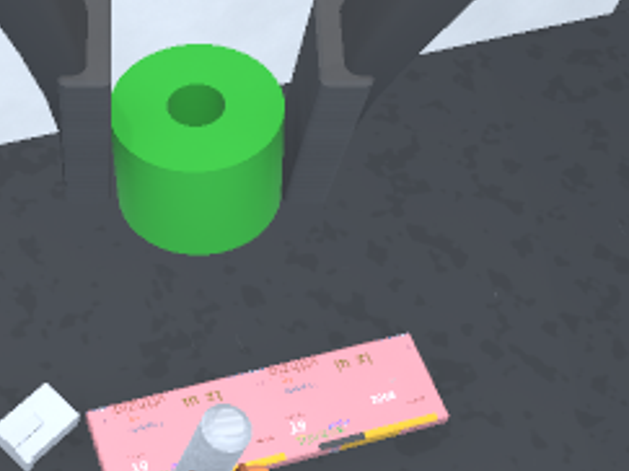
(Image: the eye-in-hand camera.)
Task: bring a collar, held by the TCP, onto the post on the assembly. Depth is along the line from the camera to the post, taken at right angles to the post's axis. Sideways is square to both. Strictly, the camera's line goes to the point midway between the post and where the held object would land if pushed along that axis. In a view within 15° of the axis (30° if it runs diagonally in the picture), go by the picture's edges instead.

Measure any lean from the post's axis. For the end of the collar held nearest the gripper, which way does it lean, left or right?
left

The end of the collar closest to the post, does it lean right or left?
It leans right.

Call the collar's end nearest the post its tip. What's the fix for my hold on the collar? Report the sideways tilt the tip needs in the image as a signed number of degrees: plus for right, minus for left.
-15°

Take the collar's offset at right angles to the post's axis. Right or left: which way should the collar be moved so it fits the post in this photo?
right

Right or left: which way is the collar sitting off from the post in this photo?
left

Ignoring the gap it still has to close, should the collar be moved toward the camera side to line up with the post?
Yes

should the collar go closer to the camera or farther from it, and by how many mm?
closer to the camera, 29.0 mm
